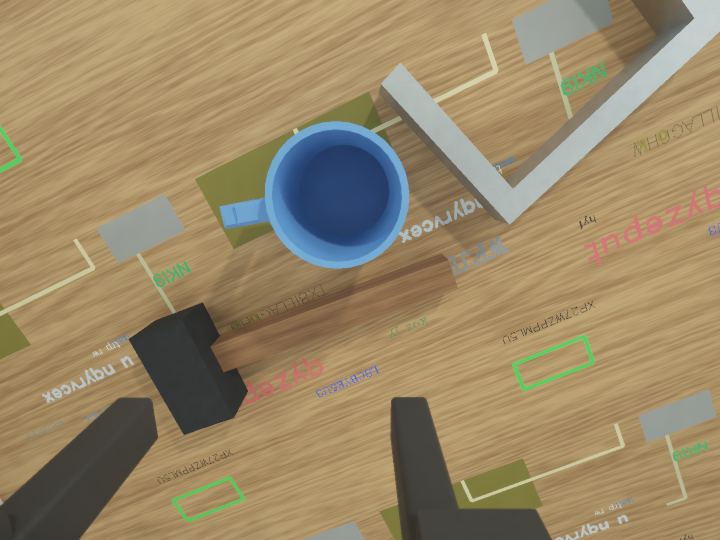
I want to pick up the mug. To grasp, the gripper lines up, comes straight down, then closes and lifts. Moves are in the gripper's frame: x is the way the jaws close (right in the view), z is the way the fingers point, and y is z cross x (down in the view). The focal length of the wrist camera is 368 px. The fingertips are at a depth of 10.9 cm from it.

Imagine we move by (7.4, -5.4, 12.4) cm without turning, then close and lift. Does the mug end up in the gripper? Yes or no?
Yes

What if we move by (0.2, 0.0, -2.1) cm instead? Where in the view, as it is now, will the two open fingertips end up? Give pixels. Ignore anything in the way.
(118, 473) and (405, 472)

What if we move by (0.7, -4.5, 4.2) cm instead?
(218, 242) and (401, 242)

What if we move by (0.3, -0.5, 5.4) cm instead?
(229, 328) and (388, 328)
